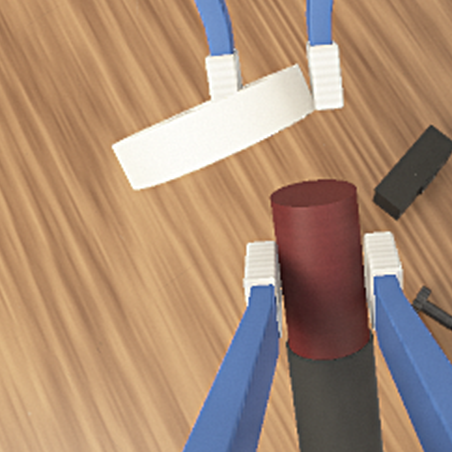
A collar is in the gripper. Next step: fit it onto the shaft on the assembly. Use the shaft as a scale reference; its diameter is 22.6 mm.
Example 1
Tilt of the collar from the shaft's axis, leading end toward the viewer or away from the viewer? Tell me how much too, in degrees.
Toward, 6°
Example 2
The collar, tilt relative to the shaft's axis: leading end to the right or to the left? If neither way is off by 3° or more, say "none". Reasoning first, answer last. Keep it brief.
Leading end at (226, 146)
10 mm back along its center line: (211, 114)
If it were straight, that would be at (221, 111)
The difference has a component of 10.5 px to the left
At about 3.58 px/mm, that's 10.5 / 3.58 = 2.9 mm
Its back end leans asin(2.9 / 10) = 17° that way, so its leading end points to the right
Final answer: Right
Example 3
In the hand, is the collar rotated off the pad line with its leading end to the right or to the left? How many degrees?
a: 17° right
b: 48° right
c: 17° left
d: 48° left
a
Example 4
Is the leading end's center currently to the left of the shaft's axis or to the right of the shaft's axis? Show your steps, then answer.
Leading end at (226, 146), shaft at (313, 192)
Gap along the axis ≈ 9.4 mm
Pushed straight on, it lands at (230, 177)
Its miss has a component of 79.9 px to the left
Scale that way ≈ 3.66 px/mm
Offset = 79.9 / 3.66 = 21.8 mm
Final answer: Left
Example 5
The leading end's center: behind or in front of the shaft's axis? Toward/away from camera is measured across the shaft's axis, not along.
Behind
